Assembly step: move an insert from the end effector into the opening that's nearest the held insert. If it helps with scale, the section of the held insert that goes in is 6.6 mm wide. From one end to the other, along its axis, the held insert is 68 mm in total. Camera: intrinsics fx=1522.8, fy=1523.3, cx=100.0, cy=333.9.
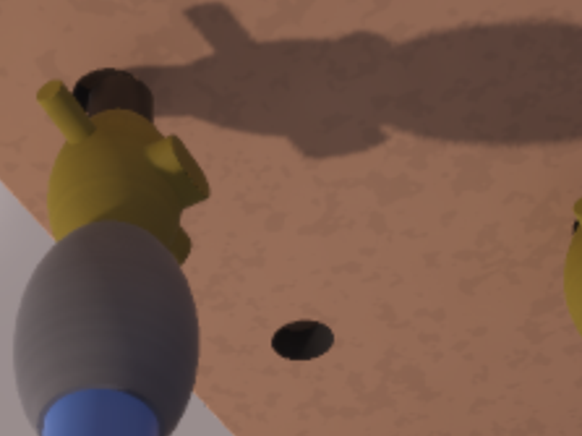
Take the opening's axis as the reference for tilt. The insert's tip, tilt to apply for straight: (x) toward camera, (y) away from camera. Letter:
x

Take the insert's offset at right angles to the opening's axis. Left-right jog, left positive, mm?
1.2 mm

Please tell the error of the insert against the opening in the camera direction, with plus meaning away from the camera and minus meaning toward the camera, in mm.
-0.8 mm

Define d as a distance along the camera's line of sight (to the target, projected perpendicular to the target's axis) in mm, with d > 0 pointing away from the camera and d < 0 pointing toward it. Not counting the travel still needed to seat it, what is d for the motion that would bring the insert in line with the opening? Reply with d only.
0.8

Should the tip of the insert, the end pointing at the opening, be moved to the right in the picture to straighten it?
No

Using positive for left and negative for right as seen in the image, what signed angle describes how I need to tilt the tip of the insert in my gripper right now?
2°

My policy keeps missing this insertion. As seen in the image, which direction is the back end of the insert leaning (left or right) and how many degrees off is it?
Left, 2 degrees
